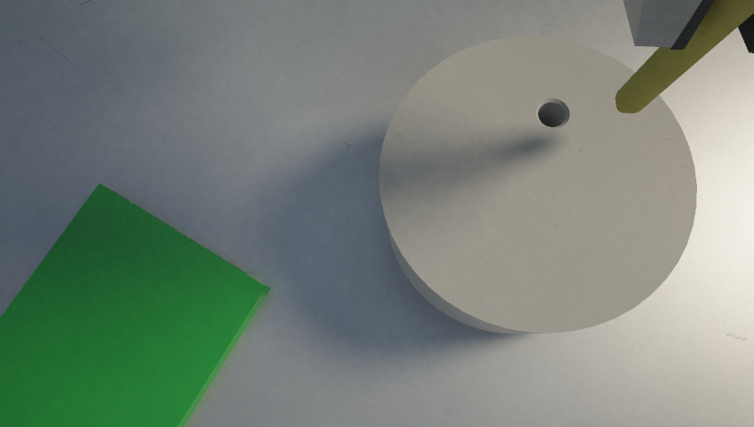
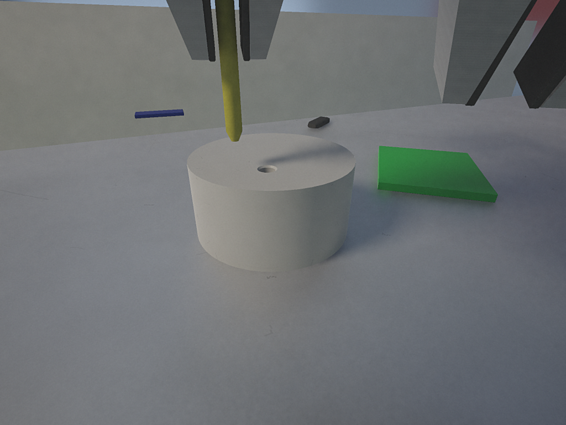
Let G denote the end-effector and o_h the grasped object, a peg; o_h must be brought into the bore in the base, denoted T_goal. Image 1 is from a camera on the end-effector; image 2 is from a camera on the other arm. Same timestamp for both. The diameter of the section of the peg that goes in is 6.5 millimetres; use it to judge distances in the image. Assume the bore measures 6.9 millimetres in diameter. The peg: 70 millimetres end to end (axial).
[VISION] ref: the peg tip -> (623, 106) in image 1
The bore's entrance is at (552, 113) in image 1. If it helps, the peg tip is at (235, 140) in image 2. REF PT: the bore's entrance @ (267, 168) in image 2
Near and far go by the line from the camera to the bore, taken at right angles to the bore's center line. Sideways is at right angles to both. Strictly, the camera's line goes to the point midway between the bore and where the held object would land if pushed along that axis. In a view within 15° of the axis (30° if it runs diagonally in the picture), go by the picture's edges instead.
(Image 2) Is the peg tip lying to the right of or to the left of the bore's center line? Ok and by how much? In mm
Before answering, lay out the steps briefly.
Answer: Bottom at (235, 140), bore at (267, 168)
Gap along the axis ≈ 11.6 mm
Pushed straight in, it lands at (236, 167)
Its miss has a component of 30.2 px left
Scale that way ≈ 2.39 px/mm
Offset = 30.2 / 2.39 = 12.6 mm
Final answer: left, 12.6 mm
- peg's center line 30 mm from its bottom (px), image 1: (700, 33)
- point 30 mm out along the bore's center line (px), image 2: (265, 93)
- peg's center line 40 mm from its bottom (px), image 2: (226, 25)
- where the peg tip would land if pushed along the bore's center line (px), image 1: (603, 127)
